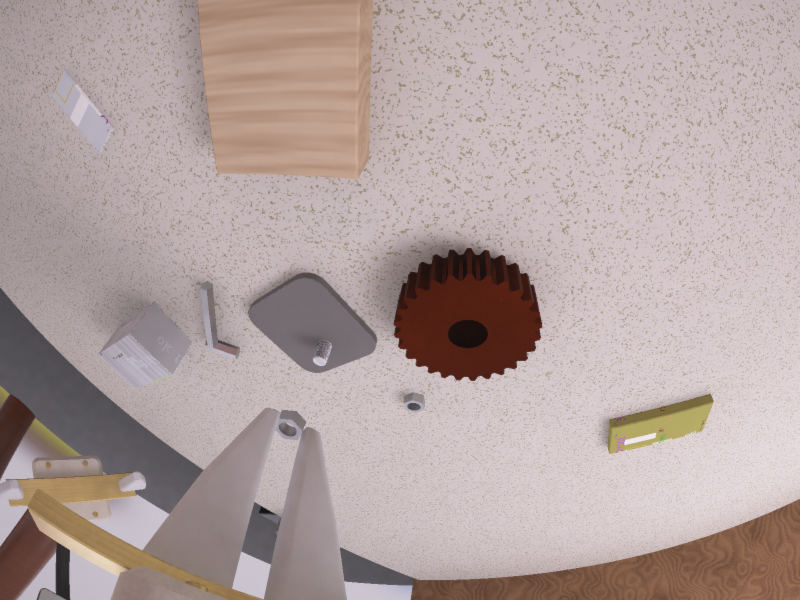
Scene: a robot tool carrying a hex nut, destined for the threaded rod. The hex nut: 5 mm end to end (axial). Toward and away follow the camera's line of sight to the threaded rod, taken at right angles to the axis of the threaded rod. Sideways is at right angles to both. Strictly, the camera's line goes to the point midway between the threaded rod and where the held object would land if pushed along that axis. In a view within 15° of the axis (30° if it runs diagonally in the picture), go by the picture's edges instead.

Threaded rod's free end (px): (319, 361)
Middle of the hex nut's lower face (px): (292, 420)
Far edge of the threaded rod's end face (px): (318, 365)
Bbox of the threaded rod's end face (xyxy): [312, 357, 326, 366]
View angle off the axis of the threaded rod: 53°
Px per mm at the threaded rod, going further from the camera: 1.4
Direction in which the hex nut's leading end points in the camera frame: [0.11, -0.41, 0.91]
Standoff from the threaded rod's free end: 32.5 mm
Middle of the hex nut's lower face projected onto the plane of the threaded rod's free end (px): (315, 353)
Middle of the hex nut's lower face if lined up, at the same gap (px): (297, 427)
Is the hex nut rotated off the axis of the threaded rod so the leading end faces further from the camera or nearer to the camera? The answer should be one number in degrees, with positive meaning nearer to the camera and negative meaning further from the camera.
-15
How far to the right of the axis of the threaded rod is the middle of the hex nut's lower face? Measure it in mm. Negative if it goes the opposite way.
-2.5
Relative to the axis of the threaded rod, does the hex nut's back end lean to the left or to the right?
Left
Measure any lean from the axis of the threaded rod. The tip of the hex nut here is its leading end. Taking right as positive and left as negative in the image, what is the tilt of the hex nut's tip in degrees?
5°
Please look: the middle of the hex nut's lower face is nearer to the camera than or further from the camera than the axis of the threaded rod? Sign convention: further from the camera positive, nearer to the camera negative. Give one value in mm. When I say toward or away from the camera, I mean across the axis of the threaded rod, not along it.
-4.3
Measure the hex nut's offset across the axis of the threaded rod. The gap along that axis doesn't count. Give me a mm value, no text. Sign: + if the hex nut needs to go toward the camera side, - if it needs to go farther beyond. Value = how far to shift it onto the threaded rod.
-4.3
